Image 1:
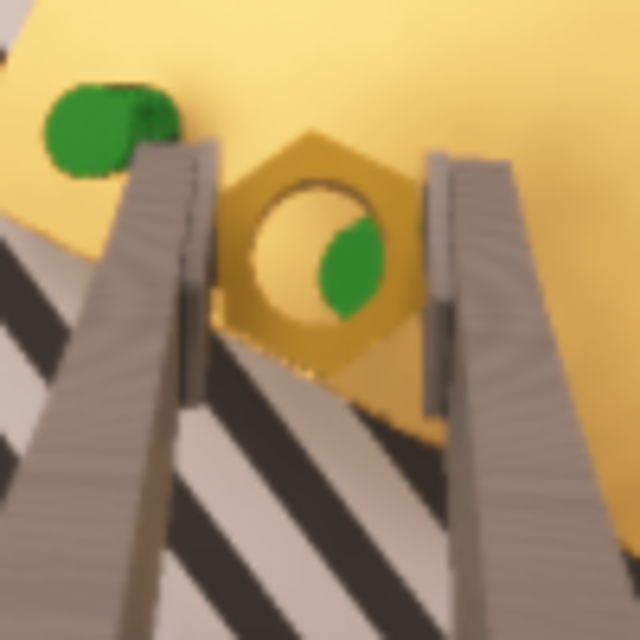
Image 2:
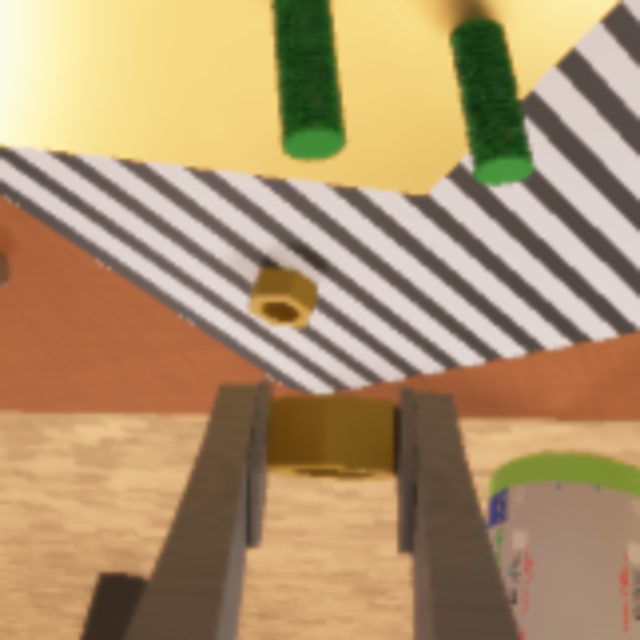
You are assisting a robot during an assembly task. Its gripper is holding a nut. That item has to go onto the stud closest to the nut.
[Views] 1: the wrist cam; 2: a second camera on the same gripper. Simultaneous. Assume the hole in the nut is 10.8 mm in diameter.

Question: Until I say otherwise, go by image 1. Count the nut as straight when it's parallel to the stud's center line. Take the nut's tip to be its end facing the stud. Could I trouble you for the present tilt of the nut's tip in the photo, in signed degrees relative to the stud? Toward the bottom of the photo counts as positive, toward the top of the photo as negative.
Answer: +9°

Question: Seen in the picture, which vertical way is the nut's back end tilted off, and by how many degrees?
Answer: Up, 9°

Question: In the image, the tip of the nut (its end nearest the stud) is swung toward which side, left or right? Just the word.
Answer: left

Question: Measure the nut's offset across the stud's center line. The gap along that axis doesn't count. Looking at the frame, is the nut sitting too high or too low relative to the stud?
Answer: Too high

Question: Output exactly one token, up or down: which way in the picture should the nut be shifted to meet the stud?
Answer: down

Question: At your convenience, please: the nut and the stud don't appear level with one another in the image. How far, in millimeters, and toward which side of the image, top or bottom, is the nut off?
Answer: Toward the top, 5 mm
